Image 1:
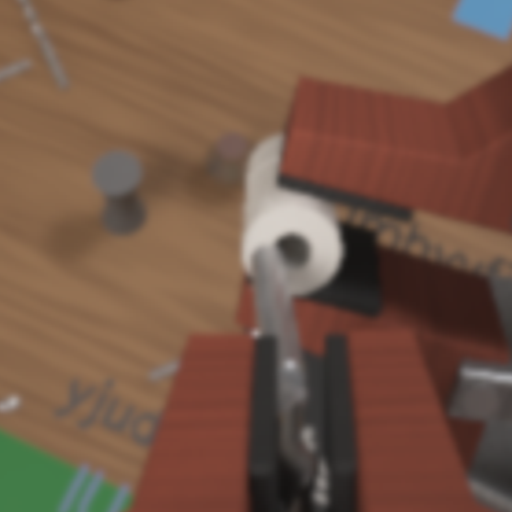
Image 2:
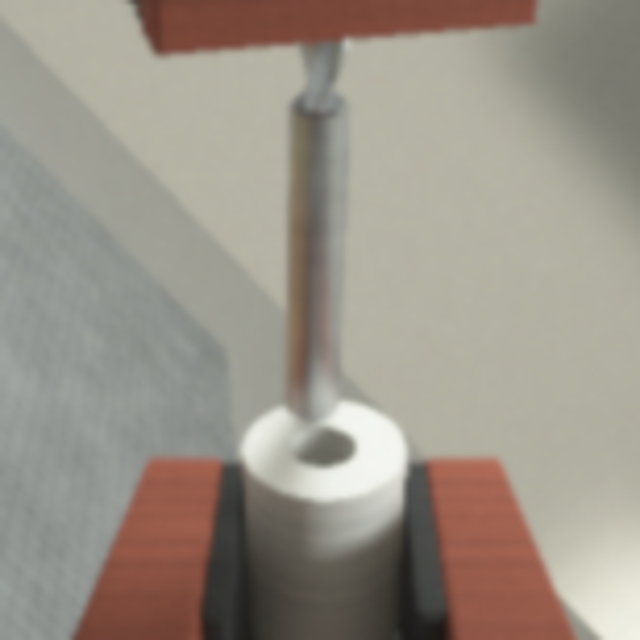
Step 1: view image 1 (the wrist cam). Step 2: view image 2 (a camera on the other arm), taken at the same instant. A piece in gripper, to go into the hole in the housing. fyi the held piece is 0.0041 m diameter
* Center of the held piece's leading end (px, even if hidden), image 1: (267, 258)
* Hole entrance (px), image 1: (291, 251)
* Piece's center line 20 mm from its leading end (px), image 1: (280, 354)
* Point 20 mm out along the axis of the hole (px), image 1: (294, 346)
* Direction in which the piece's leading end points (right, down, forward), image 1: [-0.11, -0.25, 0.96]
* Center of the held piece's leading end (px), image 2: (312, 407)
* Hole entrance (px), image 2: (324, 446)
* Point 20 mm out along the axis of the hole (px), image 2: (324, 190)
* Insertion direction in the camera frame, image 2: [0.00, 0.95, 0.31]
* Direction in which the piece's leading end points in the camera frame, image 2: [-0.03, 0.93, 0.38]
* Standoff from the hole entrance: 1.4 mm
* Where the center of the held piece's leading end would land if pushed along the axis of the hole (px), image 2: (312, 424)
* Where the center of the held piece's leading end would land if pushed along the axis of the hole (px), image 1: (267, 252)
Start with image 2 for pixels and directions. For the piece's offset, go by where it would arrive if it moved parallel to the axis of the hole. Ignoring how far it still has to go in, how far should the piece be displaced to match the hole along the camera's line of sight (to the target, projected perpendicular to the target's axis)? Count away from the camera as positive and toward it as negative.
-2.8 mm
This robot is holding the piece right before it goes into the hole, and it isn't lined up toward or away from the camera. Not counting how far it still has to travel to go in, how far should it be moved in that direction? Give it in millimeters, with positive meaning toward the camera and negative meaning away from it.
+2.8 mm
